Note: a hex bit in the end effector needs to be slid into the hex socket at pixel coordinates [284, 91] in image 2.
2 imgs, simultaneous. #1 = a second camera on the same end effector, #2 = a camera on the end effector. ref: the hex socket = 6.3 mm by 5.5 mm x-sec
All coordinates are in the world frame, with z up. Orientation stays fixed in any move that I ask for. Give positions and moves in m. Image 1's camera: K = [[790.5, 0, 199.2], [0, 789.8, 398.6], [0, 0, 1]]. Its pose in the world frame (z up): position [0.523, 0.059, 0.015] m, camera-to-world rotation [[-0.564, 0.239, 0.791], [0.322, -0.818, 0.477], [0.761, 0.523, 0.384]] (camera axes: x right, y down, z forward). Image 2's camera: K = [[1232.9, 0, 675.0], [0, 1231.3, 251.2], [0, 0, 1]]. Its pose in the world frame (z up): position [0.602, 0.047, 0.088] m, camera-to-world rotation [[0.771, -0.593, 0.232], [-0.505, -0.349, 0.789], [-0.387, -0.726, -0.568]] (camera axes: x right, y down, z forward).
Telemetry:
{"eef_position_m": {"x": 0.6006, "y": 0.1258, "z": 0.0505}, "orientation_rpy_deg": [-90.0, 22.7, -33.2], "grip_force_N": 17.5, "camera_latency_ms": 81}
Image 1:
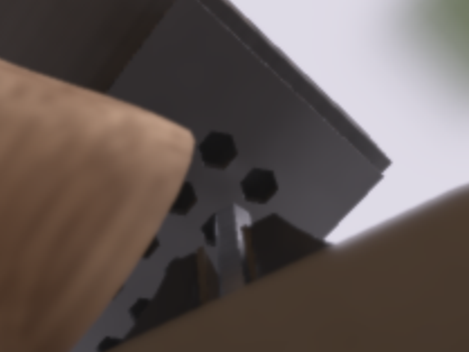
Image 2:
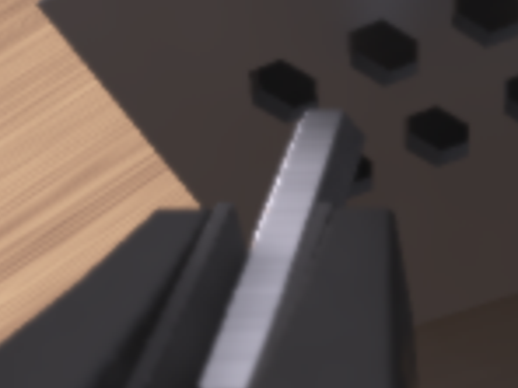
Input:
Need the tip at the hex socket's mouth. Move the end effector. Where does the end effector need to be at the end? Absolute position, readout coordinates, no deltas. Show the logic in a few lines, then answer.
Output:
Now at {"x": 0.6006, "y": 0.1258, "z": 0.0505}
Move by {"x": -0.0005, "y": 0.0088, "z": 0.0018}
x: 0.6006 - 0.0005 = 0.6001
y: 0.1258 + 0.0088 = 0.1346
z: 0.0505 + 0.0018 = 0.0523
Final answer: {"x": 0.6001, "y": 0.1346, "z": 0.0523}
